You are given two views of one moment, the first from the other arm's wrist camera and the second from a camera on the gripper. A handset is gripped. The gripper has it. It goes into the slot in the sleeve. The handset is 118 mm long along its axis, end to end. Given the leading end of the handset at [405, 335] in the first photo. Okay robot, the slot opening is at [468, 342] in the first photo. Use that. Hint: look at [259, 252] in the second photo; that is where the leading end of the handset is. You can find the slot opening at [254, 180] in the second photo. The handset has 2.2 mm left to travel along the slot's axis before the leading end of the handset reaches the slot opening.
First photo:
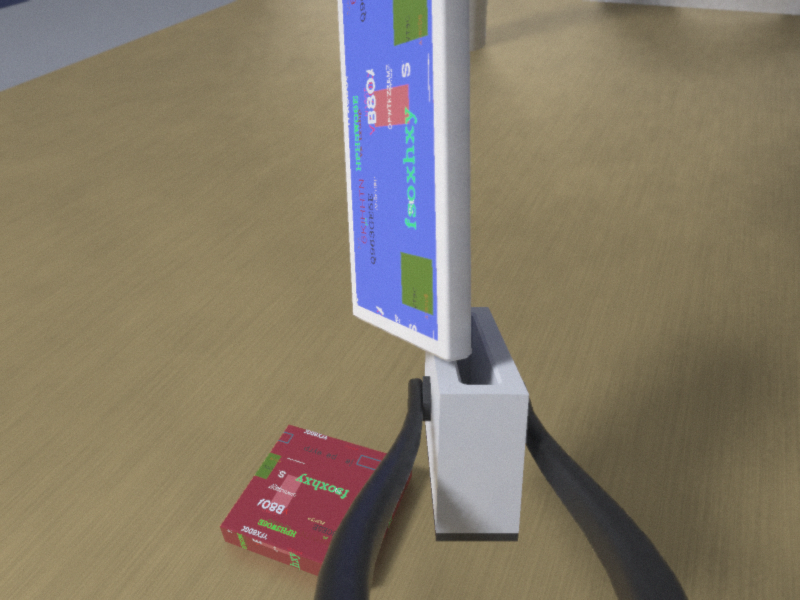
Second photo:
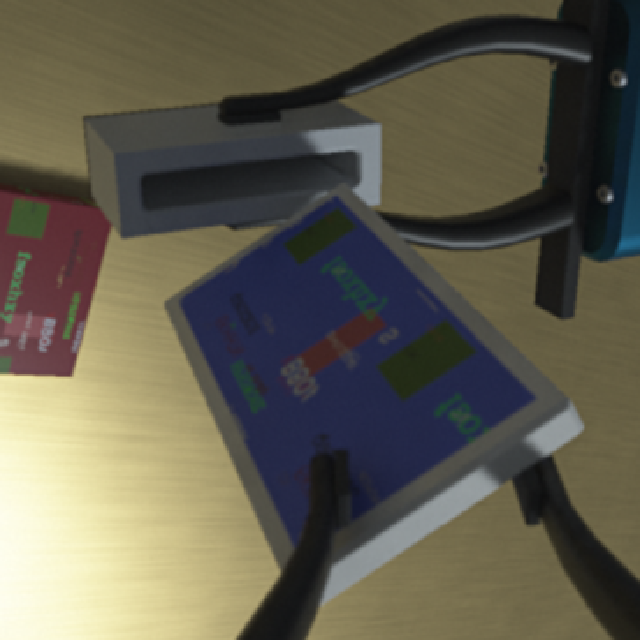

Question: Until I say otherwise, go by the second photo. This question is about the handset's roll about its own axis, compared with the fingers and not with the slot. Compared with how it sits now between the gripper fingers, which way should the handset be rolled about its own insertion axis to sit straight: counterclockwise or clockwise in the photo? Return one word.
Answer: clockwise

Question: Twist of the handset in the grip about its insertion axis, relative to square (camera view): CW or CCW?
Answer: CCW

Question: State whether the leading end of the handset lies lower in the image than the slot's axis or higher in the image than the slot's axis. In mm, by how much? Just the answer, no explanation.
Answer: Lower, 18 mm

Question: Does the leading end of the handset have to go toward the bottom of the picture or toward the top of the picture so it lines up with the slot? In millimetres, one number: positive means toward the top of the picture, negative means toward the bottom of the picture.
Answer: 18

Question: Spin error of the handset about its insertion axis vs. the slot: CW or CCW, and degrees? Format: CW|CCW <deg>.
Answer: CCW 29.1

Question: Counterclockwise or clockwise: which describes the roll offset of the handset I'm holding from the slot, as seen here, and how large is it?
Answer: Counterclockwise, 29.1°.

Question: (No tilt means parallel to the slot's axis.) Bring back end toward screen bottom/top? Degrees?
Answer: Toward screen top, 2.2°

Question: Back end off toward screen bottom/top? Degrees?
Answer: Toward screen bottom, 2.2°

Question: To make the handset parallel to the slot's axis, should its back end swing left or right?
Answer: Right

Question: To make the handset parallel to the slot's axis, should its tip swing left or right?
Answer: Left
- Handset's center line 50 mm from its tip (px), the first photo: [400, 159]
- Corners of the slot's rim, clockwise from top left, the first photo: [445, 312], [472, 312], [499, 383], [462, 383]
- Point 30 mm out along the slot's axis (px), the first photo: [472, 241]
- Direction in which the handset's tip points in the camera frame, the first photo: [0.03, 0.97, 0.23]
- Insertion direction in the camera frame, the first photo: [-0.01, 0.96, 0.29]
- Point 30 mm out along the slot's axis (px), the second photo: [294, 214]
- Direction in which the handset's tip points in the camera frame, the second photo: [-0.29, -0.42, 0.86]
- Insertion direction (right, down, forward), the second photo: [-0.35, -0.37, 0.86]
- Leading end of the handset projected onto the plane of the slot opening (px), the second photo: [257, 249]
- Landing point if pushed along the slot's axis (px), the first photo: [405, 342]
